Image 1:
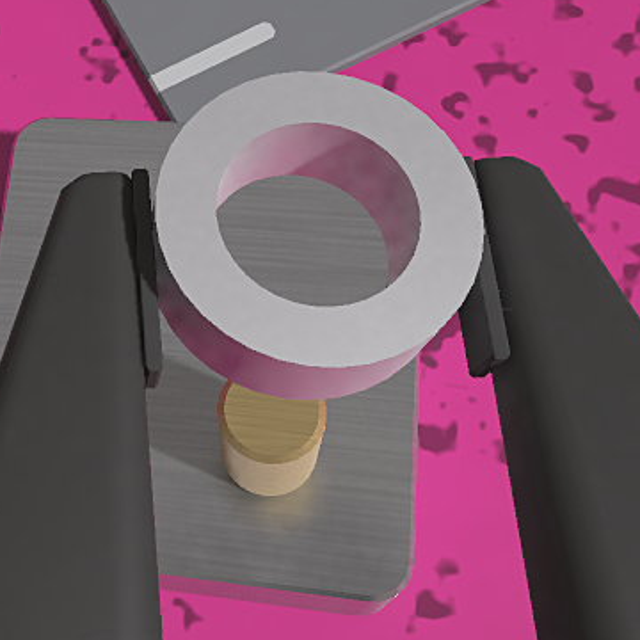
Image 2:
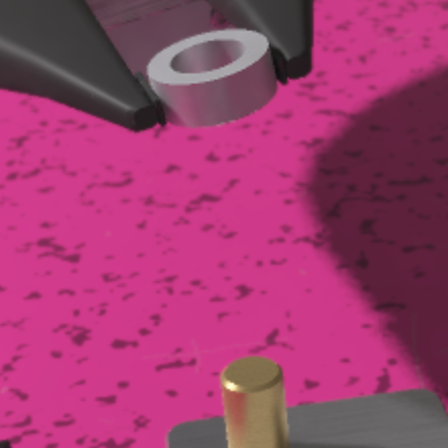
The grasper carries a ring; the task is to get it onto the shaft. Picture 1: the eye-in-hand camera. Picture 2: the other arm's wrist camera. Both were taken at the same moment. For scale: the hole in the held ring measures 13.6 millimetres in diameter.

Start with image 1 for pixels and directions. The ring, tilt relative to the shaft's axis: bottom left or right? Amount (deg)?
left, 8°

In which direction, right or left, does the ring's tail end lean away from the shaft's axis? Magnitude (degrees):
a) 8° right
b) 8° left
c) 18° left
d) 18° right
a

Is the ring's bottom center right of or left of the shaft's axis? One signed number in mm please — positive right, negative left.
0.3

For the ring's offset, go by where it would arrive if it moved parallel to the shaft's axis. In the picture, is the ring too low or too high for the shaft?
It's too low in the picture.

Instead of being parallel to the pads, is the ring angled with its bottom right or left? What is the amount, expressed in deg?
0°
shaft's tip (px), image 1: (271, 409)
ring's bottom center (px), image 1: (294, 257)
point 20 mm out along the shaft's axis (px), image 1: (275, 361)
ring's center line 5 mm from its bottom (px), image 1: (308, 231)
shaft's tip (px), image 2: (251, 371)
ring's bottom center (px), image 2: (218, 99)
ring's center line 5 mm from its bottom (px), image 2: (212, 73)
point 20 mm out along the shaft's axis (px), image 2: (242, 285)
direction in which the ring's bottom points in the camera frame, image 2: [0.19, 0.78, 0.60]
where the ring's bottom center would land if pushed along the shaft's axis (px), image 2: (245, 364)
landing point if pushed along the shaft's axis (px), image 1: (276, 434)
